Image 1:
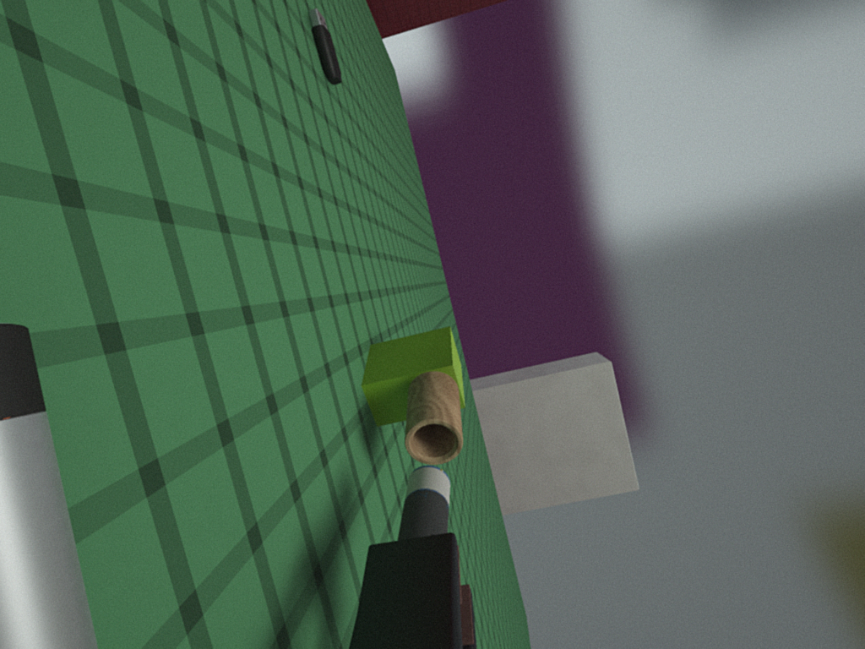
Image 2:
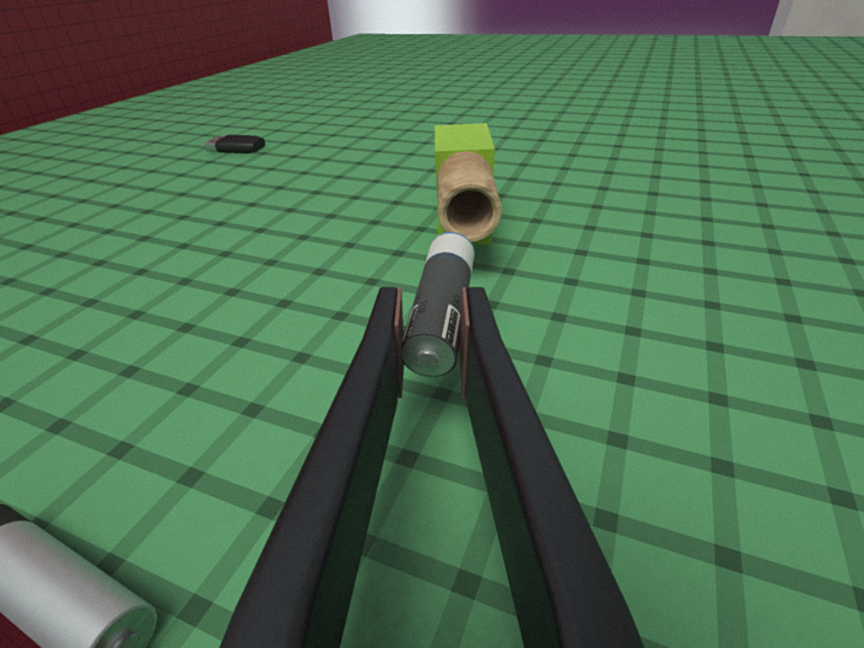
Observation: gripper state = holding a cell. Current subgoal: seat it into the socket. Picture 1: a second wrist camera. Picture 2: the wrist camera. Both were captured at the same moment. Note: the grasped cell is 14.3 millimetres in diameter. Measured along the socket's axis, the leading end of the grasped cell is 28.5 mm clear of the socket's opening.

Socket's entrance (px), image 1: (433, 443)
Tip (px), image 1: (429, 482)
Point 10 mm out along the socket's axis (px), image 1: (433, 460)
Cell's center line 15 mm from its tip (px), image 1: (425, 512)
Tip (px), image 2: (452, 251)
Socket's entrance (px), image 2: (469, 213)
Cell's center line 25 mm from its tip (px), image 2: (441, 296)
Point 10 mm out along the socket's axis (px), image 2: (471, 225)
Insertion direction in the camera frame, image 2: [0.00, -0.60, 0.80]
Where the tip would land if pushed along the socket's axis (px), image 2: (449, 214)
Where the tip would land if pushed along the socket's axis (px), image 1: (429, 428)
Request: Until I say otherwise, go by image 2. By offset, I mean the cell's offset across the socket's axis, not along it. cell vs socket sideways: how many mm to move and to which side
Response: 7.3 mm, right
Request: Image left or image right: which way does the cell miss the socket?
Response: Image left
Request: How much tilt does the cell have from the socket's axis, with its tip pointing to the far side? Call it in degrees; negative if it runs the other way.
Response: -0.9
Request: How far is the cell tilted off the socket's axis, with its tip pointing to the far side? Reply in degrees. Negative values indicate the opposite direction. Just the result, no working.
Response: -0.9
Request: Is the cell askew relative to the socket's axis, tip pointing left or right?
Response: Right
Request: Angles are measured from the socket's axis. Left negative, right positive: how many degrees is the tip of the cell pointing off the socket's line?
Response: 8.7°
